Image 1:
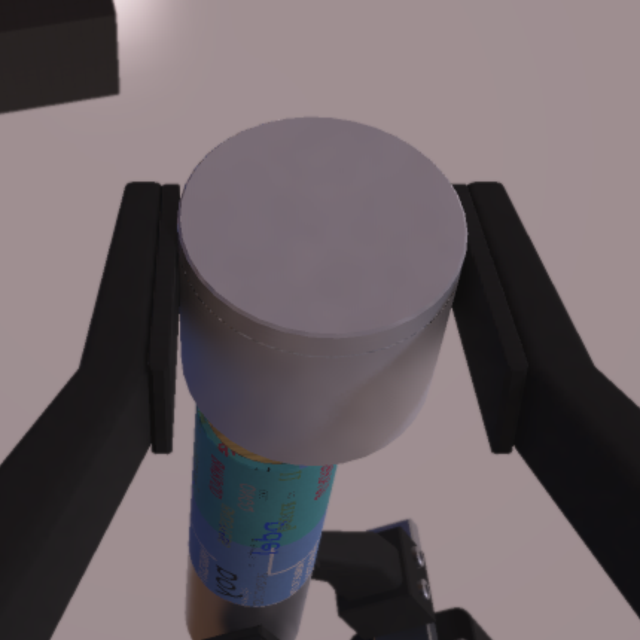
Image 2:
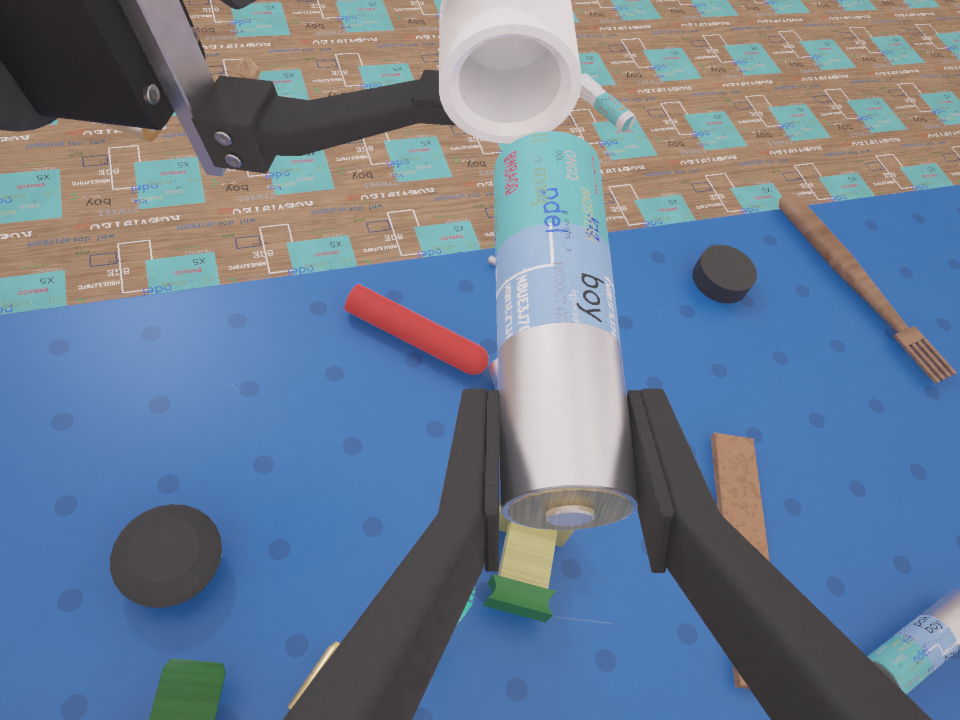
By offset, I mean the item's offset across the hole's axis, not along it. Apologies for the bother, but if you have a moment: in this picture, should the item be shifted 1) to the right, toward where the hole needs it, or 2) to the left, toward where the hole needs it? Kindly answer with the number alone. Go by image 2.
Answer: 2
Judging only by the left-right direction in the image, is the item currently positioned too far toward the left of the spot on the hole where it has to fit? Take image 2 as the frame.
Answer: No
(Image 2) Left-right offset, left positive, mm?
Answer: -6.1 mm
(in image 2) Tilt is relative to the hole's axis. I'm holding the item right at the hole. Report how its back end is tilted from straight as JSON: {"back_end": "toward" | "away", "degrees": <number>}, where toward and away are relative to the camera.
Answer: {"back_end": "away", "degrees": 2}
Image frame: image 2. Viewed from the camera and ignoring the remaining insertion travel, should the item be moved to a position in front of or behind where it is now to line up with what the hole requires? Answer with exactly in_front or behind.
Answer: in_front
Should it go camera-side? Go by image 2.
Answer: Yes.
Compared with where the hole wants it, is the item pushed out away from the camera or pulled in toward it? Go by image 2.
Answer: Pushed out
